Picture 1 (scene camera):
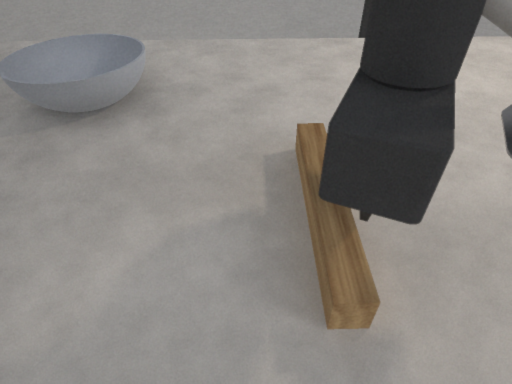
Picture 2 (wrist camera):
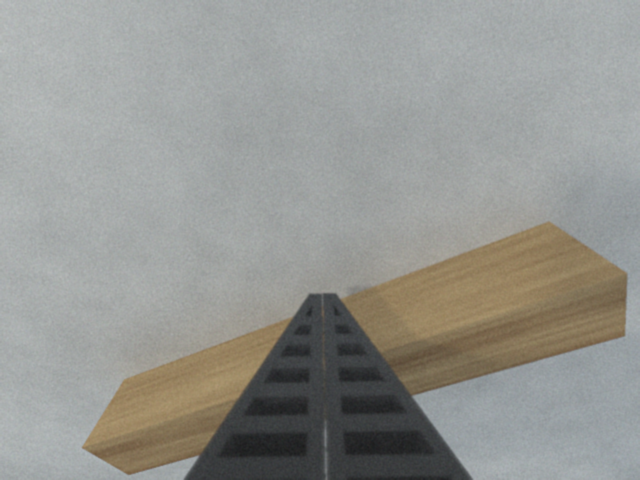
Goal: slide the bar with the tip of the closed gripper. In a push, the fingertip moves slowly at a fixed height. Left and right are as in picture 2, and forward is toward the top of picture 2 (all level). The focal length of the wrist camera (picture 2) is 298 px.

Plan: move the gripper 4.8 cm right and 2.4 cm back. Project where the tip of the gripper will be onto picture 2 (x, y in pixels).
[452, 347]

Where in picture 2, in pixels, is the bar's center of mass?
[314, 362]

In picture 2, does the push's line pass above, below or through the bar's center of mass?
Above it

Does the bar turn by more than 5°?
Yes

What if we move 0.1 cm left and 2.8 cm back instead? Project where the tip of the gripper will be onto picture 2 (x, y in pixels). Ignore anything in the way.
[319, 357]

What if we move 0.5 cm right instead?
[338, 299]
